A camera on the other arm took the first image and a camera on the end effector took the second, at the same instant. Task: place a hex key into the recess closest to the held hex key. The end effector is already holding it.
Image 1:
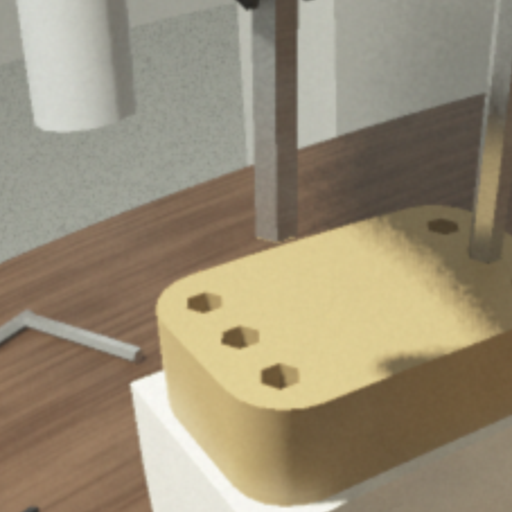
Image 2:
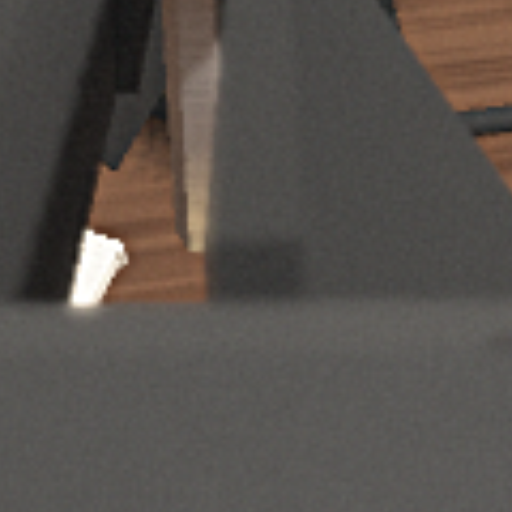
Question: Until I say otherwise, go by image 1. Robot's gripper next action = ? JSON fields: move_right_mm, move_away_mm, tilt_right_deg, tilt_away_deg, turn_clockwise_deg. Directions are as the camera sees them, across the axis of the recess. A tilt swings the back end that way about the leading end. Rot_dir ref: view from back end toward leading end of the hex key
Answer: {"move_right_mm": 0.0, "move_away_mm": 0.0, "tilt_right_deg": 0, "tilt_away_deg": 0, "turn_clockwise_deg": 0}
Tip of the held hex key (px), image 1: (276, 233)
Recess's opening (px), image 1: (279, 376)
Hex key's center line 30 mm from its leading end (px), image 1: (274, 49)
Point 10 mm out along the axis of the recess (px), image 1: (278, 328)
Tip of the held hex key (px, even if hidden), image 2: (207, 233)
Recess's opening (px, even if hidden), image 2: (213, 390)
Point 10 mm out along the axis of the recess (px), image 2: (211, 336)
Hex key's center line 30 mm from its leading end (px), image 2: (198, 31)
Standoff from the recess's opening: 28 mm
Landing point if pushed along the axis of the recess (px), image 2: (213, 390)
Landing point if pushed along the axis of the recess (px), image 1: (279, 376)
